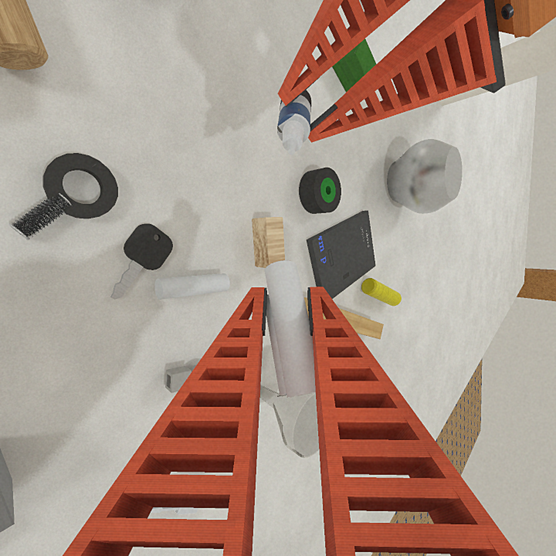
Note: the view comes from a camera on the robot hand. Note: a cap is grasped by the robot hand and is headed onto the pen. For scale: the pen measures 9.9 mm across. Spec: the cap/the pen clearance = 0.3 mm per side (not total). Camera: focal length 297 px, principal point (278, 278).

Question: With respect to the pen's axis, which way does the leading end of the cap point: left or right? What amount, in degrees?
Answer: left, 15 degrees

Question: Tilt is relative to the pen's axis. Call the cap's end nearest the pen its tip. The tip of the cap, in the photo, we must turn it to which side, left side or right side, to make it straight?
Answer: right

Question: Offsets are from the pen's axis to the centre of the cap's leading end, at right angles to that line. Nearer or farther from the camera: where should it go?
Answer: nearer

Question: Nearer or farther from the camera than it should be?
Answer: farther

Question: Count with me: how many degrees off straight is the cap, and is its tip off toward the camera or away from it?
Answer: 10 degrees, toward the camera.

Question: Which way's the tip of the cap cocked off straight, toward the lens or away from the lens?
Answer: Toward

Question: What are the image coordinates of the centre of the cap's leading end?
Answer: (280, 267)

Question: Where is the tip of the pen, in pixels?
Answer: (291, 151)

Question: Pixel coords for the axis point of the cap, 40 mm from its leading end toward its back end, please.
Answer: (302, 374)

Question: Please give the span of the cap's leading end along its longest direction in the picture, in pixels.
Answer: 32 px

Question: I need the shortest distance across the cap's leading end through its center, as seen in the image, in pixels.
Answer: 14 px

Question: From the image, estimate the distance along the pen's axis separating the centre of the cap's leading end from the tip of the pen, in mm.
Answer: 50.4 mm

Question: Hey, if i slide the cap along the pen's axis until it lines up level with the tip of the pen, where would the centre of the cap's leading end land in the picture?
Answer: (288, 182)
